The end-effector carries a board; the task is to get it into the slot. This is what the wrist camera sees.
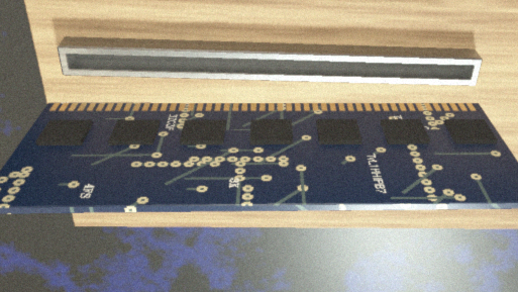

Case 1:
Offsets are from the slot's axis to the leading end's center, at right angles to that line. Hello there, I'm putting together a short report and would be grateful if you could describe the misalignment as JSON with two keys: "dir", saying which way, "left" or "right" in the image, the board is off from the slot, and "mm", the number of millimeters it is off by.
{"dir": "left", "mm": 2}

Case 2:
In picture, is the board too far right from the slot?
No

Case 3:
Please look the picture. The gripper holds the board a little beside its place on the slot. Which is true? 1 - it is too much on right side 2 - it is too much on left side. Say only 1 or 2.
2

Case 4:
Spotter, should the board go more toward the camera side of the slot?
Yes

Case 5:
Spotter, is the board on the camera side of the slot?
No

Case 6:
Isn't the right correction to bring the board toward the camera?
Yes

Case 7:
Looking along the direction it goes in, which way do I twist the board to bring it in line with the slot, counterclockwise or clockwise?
Twist it 1.7° clockwise.

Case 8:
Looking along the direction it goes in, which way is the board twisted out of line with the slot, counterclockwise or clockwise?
It's twisted 1.7° counterclockwise out of line.

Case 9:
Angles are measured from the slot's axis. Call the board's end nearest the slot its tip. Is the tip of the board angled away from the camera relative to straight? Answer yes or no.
yes

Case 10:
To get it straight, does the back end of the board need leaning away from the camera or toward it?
Away from the camera
